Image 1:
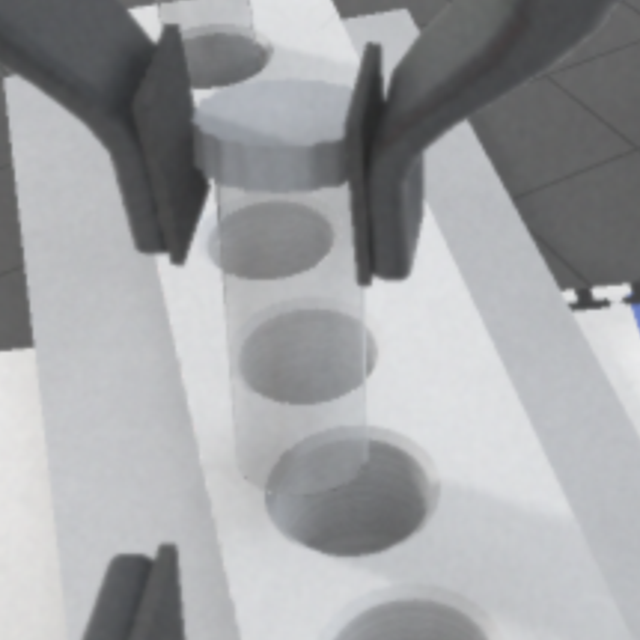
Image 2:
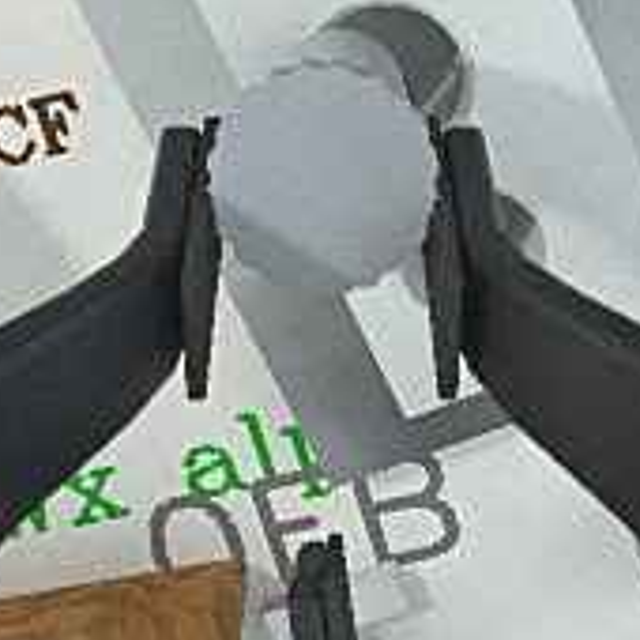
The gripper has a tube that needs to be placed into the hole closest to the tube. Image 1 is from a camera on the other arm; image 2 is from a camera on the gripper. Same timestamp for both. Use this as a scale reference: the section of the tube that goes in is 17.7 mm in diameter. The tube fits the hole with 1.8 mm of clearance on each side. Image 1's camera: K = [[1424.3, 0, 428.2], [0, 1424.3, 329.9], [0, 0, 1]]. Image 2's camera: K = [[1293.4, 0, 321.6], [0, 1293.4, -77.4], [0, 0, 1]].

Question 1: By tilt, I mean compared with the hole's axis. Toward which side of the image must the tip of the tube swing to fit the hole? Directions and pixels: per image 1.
Right
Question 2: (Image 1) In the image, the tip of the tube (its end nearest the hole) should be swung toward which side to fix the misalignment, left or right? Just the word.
right
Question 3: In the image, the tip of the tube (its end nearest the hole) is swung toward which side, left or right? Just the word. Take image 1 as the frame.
left
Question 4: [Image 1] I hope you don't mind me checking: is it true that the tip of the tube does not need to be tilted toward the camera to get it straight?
Yes
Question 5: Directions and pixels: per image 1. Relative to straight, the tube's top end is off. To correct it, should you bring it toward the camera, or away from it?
toward
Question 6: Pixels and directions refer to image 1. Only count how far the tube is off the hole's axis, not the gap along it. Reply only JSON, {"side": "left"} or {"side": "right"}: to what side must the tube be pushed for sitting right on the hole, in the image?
{"side": "right"}
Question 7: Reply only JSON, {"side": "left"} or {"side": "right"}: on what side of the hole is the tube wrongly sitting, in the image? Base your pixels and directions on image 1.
{"side": "left"}
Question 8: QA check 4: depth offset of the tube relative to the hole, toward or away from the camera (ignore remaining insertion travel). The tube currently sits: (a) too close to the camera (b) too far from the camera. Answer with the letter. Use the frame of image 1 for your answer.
b
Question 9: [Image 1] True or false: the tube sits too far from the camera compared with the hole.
True
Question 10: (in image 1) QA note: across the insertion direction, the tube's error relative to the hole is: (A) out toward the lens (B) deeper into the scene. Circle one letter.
B
